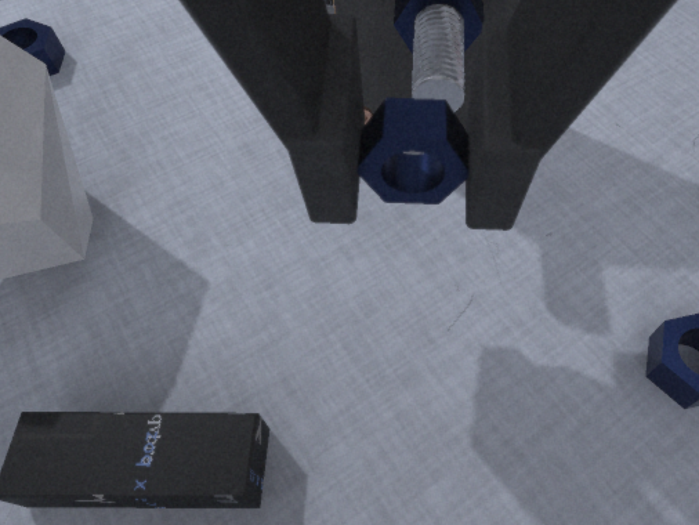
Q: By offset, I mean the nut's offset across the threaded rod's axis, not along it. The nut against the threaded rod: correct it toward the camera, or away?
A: away

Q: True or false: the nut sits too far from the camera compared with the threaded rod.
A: False

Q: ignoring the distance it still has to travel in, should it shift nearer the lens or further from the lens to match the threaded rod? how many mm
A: further from the lens, 4.6 mm

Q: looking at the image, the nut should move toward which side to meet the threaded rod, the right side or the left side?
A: the right side

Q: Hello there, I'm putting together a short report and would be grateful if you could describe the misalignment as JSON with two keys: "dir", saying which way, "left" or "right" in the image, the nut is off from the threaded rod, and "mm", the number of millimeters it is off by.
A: {"dir": "left", "mm": 4.8}

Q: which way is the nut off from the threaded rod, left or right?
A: left
